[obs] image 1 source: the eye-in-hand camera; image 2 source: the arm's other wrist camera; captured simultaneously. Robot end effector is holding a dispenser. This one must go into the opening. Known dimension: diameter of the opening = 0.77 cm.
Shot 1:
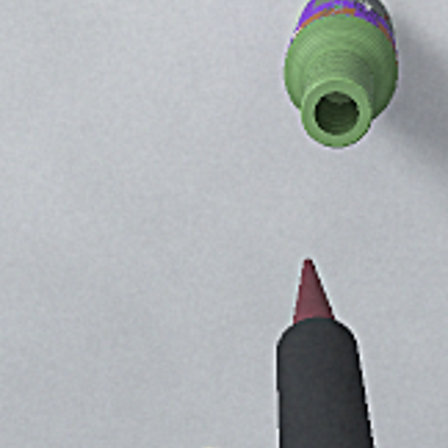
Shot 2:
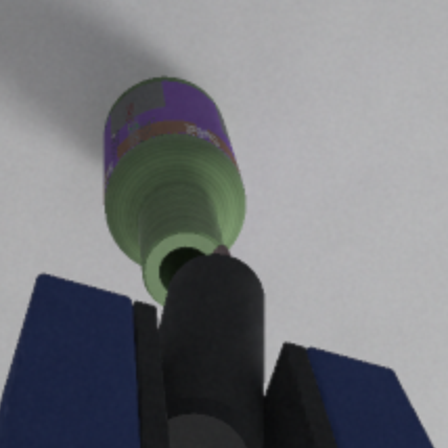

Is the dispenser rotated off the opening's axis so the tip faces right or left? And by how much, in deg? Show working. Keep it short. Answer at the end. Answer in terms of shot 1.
Tip at [308, 262]
30 mm back along its center line: [319, 379]
If it were straight, that would be at [295, 358]
The difference has a component of 27.1 px right
At about 8.24 px/mm, that's 27.1 / 8.24 = 3.3 mm
Its back end leans asin(3.3 / 30) = 6° that way, so its tip points left
So: 6° left
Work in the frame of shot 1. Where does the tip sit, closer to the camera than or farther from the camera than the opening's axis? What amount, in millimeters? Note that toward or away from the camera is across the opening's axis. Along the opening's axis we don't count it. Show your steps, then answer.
Shot 1: tip at [308, 262], opening at [336, 113]
Shot 2: tip at [222, 250], opening at [185, 272]
Let g be the gap along the axis, d the offset away from shot 1's camera, and s the offset to the right in shot 1
s ≈ -1.6 mm
In shot 1 it looks 22.2 mm out along the axis: 0.25 g + 0.97 d + 0.02 s = 22.2
In shot 2 it looks -1.9 mm out along the axis: 0.34 g - 0.92 d - 0.21 s = -1.9
Solving: g = 32.7 mm, d = 14.5 mm
So: 14.5 mm farther
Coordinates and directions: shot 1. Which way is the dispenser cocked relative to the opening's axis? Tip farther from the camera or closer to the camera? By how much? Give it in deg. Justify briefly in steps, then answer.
Tip at [308, 262]
30 mm back along its center line: [319, 379]
If it were straight, that would be at [295, 358]
The difference has a component of 19.6 px farther from the camera
At about 7.36 px/mm, that's 19.6 / 7.36 = 2.7 mm
Its back end leans asin(2.7 / 30) = 5° that way, so its tip points closer to the camera
So: 5° closer
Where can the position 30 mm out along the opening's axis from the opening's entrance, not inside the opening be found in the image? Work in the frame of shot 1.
[331, 165]
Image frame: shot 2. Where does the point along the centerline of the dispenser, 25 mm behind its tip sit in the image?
[215, 304]
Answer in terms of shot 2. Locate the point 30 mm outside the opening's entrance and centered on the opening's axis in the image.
[198, 351]
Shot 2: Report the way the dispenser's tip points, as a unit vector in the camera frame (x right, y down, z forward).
[0.07, -0.28, 0.96]
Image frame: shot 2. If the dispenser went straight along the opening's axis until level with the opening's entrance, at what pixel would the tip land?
[204, 175]
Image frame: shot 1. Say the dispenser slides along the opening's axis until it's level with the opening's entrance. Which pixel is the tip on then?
[317, 191]
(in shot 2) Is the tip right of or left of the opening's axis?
right
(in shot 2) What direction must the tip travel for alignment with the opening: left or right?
left
